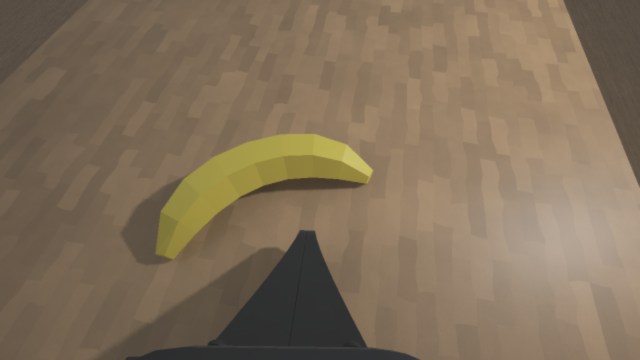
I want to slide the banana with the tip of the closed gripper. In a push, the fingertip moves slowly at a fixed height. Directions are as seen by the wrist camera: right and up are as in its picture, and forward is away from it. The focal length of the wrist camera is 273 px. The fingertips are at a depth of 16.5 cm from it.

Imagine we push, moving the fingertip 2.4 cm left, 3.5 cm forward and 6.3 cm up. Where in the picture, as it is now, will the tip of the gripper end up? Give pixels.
(277, 139)

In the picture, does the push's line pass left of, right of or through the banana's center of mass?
Right of it

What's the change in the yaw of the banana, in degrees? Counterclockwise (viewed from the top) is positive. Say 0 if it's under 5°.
30
